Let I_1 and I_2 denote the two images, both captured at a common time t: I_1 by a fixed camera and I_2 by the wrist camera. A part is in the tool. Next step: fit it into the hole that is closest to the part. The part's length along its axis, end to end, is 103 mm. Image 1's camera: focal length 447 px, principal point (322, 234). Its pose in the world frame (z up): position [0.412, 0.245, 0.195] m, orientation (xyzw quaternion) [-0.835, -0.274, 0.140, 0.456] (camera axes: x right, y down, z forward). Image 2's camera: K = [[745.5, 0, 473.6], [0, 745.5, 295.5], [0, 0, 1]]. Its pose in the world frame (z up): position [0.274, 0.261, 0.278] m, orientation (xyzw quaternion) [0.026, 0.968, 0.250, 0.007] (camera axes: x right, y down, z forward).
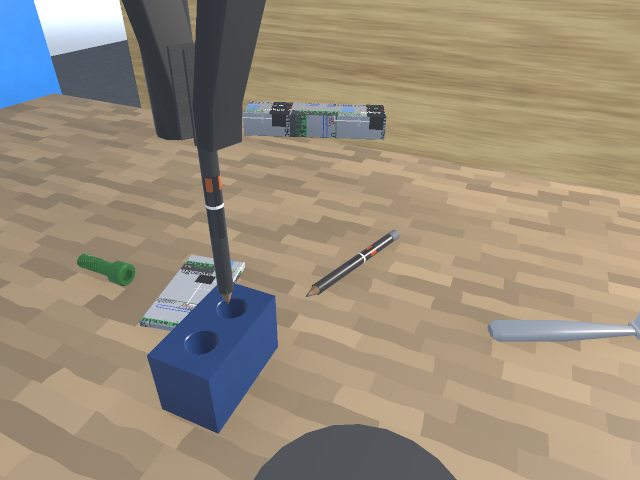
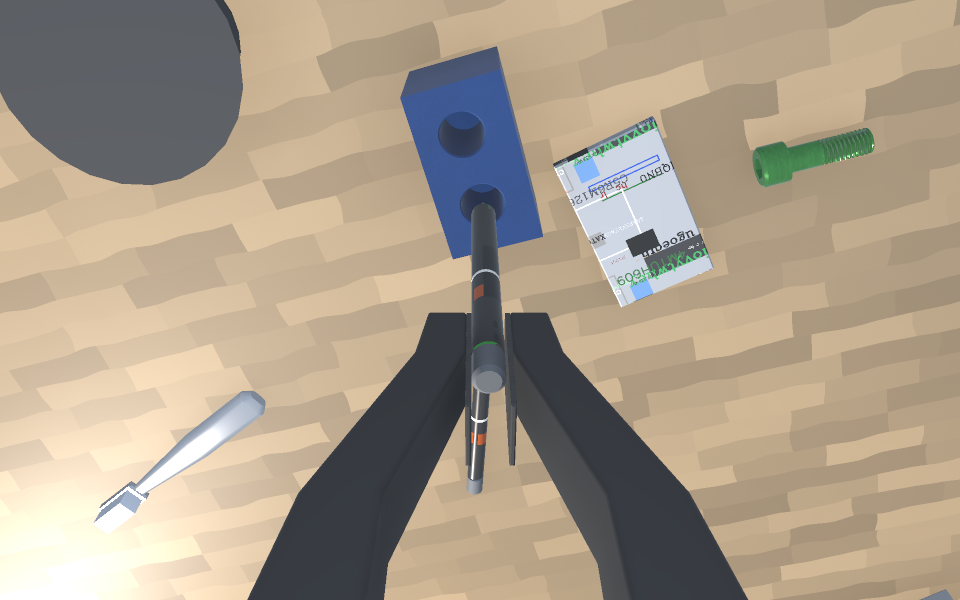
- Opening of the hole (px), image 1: (231, 307)
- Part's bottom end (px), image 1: (227, 304)
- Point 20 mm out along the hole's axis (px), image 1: (227, 276)
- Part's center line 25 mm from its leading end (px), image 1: (222, 264)
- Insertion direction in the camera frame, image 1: [-0.02, 0.84, 0.55]
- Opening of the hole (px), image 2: (482, 204)
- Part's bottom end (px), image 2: (483, 203)
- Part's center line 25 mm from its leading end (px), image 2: (484, 233)
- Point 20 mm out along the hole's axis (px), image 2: (483, 228)
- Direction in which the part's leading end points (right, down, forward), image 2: [0.00, -0.48, 0.88]
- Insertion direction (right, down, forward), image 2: [0.00, -0.48, 0.88]
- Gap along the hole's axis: 3.8 mm
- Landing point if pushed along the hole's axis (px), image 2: (483, 199)
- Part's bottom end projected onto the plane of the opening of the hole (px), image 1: (228, 309)
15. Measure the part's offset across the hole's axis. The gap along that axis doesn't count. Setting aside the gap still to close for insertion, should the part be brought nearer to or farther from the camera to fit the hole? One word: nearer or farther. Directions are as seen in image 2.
farther
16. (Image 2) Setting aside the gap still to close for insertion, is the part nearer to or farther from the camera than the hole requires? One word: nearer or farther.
nearer
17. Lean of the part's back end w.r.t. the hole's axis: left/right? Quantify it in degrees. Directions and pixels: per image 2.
0 degrees
